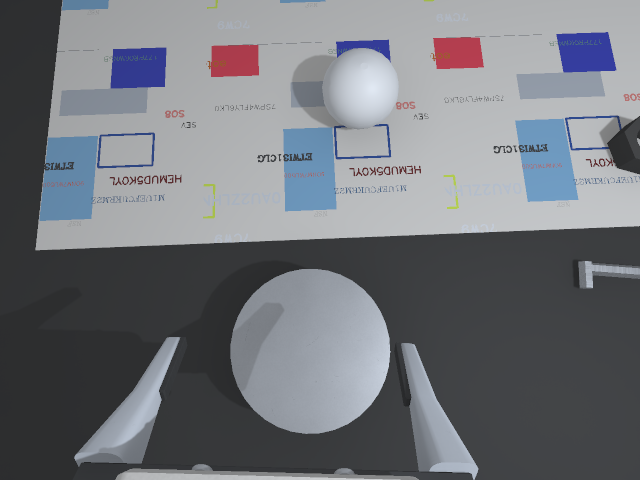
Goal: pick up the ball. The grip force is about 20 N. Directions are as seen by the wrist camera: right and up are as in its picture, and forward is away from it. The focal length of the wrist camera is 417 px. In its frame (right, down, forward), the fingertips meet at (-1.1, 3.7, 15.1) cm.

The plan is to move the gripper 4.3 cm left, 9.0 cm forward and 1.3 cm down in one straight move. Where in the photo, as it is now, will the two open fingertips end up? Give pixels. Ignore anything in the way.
(161, 325) and (291, 328)

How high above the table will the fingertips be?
1.8 cm

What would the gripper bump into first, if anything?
The can
